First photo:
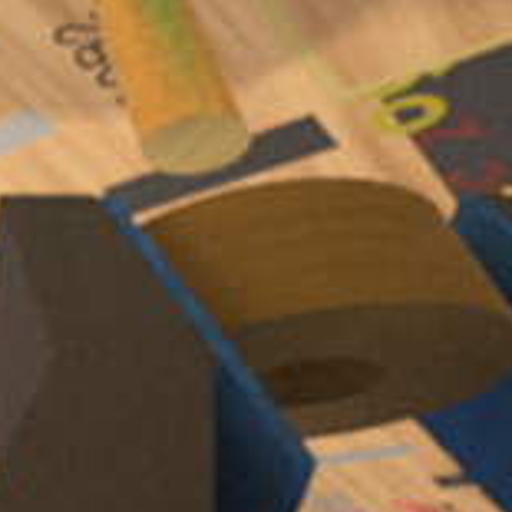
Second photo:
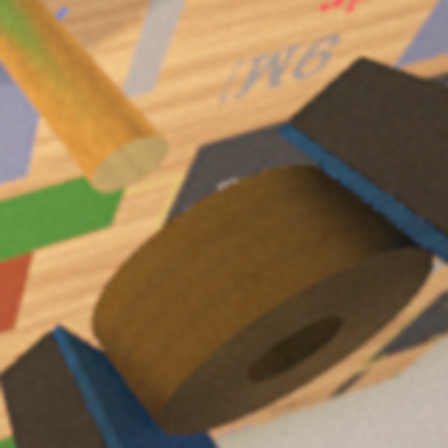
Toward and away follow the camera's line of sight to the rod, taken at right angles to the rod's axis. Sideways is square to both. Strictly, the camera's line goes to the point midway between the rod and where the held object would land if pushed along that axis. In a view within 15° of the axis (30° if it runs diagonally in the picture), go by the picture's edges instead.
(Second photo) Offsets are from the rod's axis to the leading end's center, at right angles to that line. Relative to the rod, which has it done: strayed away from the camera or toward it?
toward
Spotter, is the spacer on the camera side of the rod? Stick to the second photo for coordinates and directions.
Yes
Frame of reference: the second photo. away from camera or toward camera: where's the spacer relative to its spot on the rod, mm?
toward camera, 1 mm
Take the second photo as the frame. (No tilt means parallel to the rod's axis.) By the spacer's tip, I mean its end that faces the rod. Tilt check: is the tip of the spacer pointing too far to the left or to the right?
left
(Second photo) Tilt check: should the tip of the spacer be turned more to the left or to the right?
right
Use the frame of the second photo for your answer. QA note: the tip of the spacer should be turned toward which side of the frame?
Right
